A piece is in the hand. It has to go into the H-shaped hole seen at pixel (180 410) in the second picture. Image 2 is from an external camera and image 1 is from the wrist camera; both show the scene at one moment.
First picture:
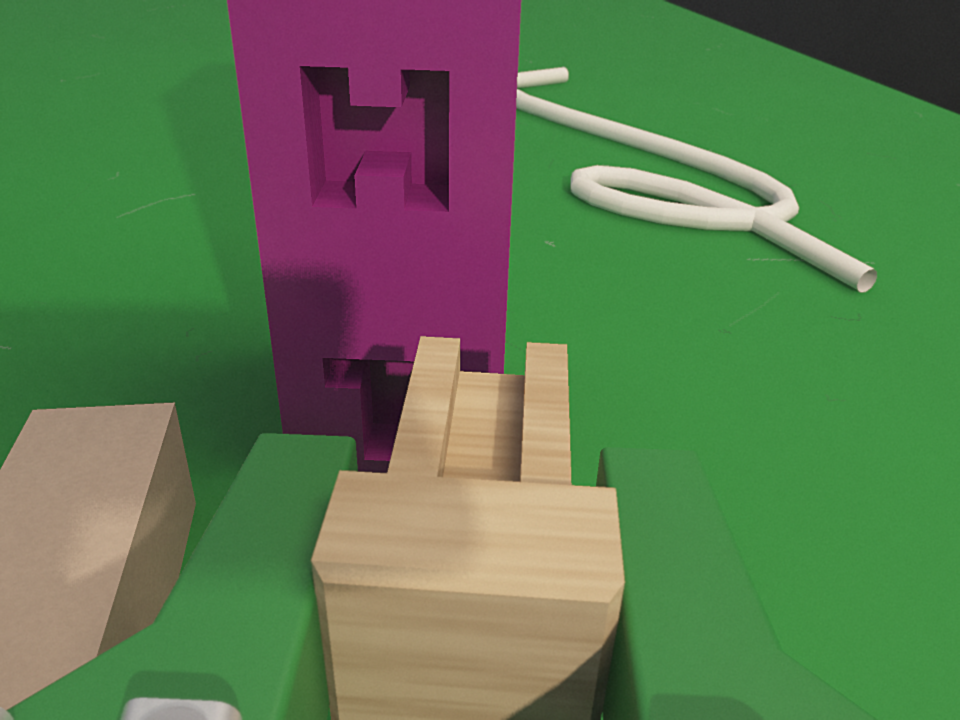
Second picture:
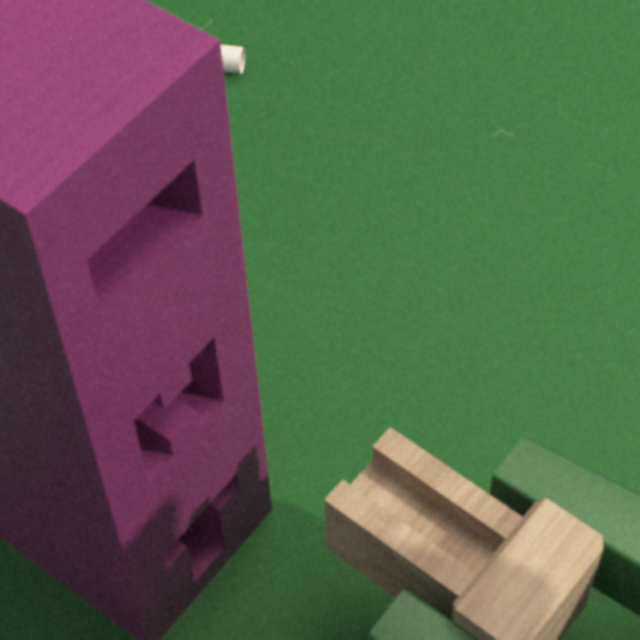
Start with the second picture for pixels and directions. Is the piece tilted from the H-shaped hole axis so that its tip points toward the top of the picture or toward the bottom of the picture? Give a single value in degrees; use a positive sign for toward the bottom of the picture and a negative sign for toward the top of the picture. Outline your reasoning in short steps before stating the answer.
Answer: Tip at (357, 488)
30 mm back along its center line: (520, 603)
If it were straight, that would be at (525, 596)
The difference has a component of 7.8 px toward the bottom of the picture
At about 6.99 px/mm, that's 7.8 / 6.99 = 1.1 mm
Its tail end leans asin(1.1 / 30) = 2° that way, so its tip points toward the top of the picture
So: -2
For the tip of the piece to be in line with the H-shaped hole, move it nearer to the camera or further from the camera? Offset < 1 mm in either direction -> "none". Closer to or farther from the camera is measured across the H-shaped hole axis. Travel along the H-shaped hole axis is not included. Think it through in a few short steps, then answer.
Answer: The second picture: tip at (357, 488), H-shaped hole at (180, 410)
The first picture: tip at (491, 399), H-shaped hole at (377, 142)
Let g be the gap along the axis, d the offset away from the second picture's camera, and s the offset downward in the second picture
s ≈ -4.6 mm
In the second picture it looks 28.6 mm out along the axis: 0.91 g + 0.41 d = 28.6
In the first picture it looks 22.4 mm across the axis (right is positive): 0.74 d - 0.67 s = 22.4
Solving: g = 19.7 mm, d = 26.1 mm
So: Nearer
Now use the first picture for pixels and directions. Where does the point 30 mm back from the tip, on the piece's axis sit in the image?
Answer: (469, 616)
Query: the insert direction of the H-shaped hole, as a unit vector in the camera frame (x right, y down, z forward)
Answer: [0.03, -0.54, 0.84]
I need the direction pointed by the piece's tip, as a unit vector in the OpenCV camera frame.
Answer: [0.07, -0.55, 0.83]
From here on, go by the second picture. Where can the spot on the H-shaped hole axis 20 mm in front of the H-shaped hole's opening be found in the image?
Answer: (294, 485)
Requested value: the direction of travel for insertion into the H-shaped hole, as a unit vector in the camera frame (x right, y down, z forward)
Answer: [-0.80, -0.47, 0.36]
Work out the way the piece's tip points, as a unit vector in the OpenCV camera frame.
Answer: [-0.78, -0.50, 0.36]
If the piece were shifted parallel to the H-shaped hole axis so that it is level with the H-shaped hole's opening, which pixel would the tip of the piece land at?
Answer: (255, 422)
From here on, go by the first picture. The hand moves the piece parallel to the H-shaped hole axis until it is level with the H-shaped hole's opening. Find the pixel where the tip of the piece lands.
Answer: (494, 312)
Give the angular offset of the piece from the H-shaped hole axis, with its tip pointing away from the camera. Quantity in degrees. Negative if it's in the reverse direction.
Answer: -1
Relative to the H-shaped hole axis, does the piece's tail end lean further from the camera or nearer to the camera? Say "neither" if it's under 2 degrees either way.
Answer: neither
